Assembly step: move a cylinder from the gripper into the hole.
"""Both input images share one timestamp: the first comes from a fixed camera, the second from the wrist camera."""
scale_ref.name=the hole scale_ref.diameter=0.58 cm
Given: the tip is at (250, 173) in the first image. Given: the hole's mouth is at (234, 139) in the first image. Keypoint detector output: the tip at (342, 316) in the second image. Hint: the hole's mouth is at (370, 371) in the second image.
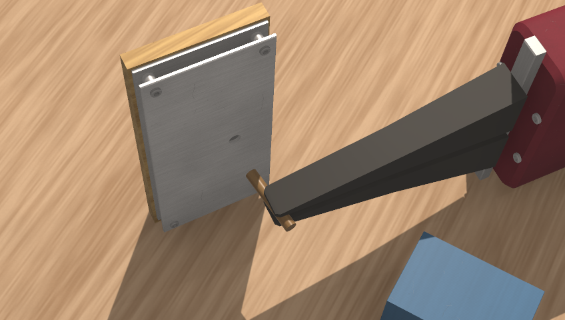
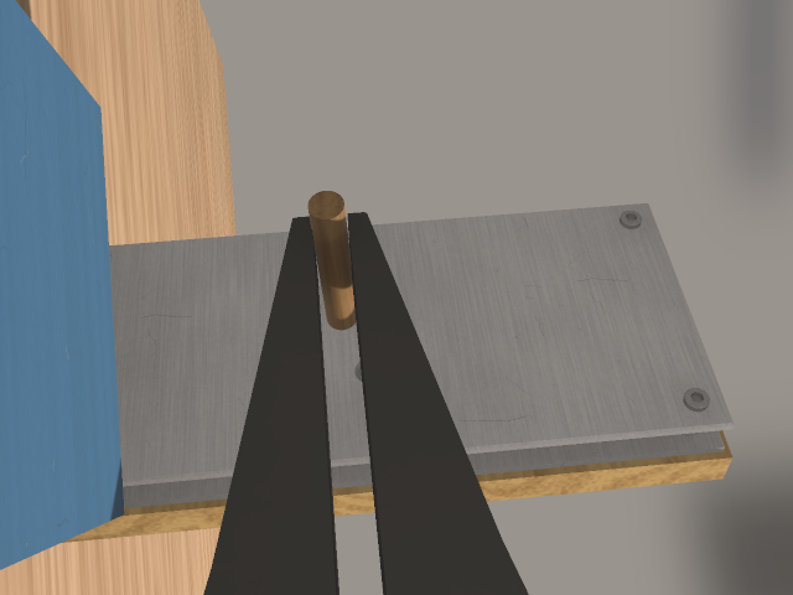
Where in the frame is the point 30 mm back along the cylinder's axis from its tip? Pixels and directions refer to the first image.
(289, 225)
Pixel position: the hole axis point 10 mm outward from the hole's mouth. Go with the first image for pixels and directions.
(244, 156)
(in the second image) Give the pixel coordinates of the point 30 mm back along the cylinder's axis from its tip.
(326, 209)
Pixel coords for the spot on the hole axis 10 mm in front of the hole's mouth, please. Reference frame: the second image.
(368, 337)
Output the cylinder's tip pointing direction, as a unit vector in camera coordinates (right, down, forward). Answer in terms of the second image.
[0.03, 0.54, 0.84]
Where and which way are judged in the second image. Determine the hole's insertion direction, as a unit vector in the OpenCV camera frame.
[0.01, 0.65, 0.76]
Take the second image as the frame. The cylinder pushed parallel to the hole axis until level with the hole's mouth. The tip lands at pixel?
(346, 373)
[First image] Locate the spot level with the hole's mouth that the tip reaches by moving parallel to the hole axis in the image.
(234, 144)
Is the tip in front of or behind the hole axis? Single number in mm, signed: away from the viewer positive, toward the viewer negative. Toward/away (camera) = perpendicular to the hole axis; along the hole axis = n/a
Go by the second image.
-0.1
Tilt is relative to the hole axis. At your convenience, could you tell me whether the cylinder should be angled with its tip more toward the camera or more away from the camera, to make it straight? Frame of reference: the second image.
Toward
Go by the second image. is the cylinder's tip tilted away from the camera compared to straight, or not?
yes
